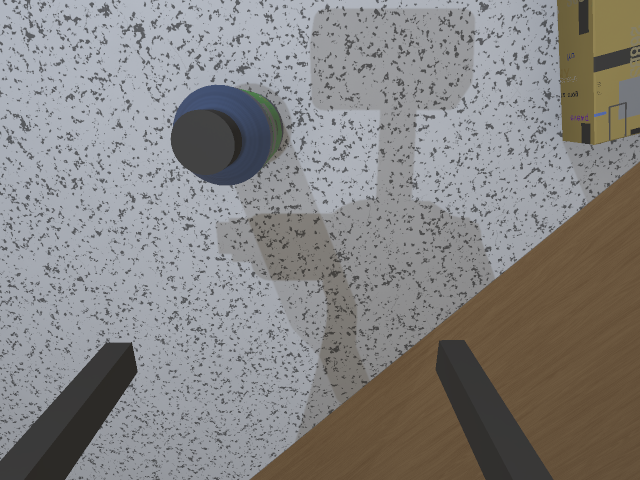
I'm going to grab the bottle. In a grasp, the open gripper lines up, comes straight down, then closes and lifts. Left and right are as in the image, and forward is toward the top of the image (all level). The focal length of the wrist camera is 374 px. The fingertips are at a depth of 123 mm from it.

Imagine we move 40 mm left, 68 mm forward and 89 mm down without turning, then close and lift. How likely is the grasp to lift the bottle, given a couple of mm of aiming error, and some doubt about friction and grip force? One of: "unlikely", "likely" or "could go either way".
likely

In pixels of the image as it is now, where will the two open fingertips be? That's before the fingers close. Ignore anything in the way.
(112, 127) and (315, 126)
